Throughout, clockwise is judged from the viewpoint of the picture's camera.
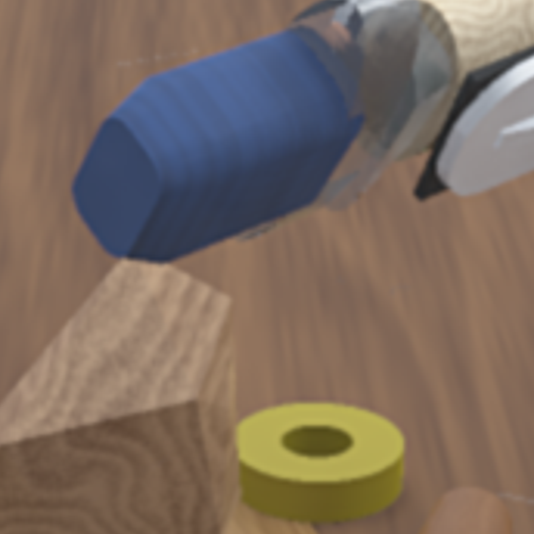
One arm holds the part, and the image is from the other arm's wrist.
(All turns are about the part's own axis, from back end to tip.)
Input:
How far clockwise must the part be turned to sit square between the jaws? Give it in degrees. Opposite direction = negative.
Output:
-8
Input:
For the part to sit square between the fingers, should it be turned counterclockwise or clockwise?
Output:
counterclockwise
